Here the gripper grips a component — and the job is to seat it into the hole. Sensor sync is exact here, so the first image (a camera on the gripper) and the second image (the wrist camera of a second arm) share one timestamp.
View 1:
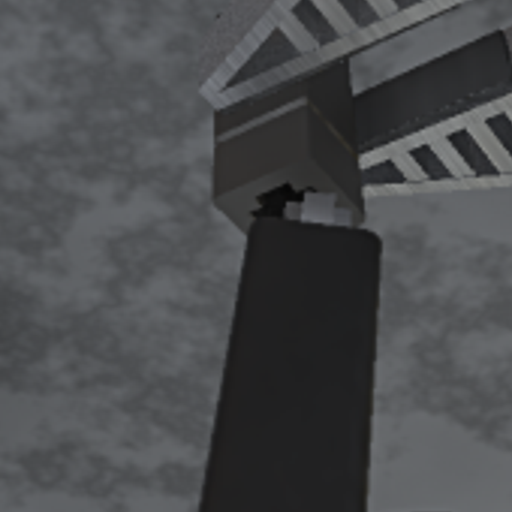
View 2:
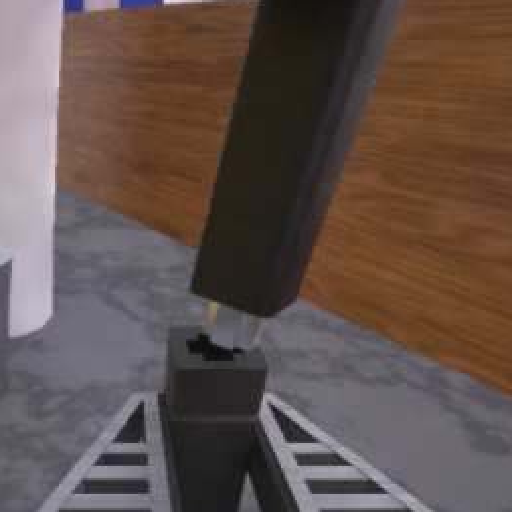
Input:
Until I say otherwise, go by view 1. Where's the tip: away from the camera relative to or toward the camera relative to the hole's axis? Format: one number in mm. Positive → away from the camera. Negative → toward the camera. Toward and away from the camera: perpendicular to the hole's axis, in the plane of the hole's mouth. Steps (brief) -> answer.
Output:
View 1: tip at (317, 215), hole at (290, 210)
View 2: tip at (230, 339), hole at (214, 346)
Let g be the gap along the axis, d the offset away from view 1's camera, and s the offset to the right in view 1
s ≈ 2.3 mm
In view 1 it looks 0.5 mm out along the axis: 0.77 g + 0.64 d - 0.01 s = 0.5
In view 2 it looks 1.5 mm across the axis (right is positive): -0.96 d - 0.27 s = 1.5
Solving: g = 2.5 mm, d = -2.2 mm
Answer: -2.2
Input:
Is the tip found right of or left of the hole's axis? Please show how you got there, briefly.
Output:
Tip at (317, 215), hole at (290, 210)
Gap along the axis ≈ 2.5 mm
Pushed straight in, it lands at (316, 192)
Its miss has a component of 27.2 px right
Scale that way ≈ 11.81 px/mm
Offset = 27.2 / 11.81 = 2.3 mm
Answer: Right
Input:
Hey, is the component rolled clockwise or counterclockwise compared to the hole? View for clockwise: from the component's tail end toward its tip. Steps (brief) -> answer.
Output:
Across its tip, its midline runs from (285, 211) to (350, 220)
Matched to the hole, that would run from (290, 226) to (346, 205)
So it's rolled about 35° clockwise
Answer: Clockwise
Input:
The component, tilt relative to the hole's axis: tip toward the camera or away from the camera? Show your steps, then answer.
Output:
If it were straight, the component would be seen about 51° from end-on
It's seen about 45° from end-on
Its tail end leans 51 - 45 = 6° toward the camera, so its tip points away from the camera
Answer: Away
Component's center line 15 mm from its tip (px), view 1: (300, 363)
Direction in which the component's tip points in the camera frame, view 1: [0.11, -0.53, 0.84]
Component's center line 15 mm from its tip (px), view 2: (276, 187)
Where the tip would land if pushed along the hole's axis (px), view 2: (227, 360)
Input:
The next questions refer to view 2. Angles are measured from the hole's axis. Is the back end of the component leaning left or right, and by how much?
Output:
Right, 8°
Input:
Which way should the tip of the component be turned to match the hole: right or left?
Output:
Right
